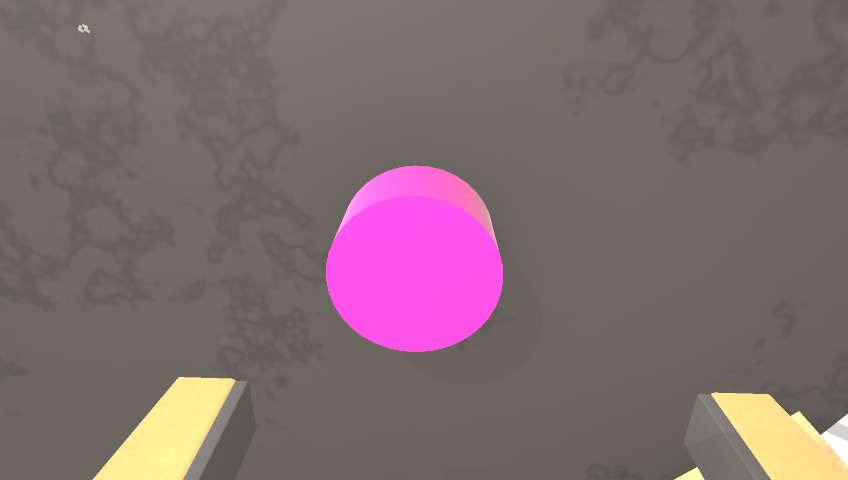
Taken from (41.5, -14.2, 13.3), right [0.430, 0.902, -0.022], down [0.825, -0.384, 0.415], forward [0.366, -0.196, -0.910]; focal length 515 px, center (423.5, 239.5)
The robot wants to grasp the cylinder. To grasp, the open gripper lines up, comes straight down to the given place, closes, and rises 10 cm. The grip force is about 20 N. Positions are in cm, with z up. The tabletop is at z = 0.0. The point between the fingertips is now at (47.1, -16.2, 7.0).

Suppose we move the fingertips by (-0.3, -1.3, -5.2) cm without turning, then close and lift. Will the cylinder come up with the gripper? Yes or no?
Yes

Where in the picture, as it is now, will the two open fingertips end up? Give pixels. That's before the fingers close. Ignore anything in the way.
(271, 269) and (544, 276)

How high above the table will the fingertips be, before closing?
1.9 cm
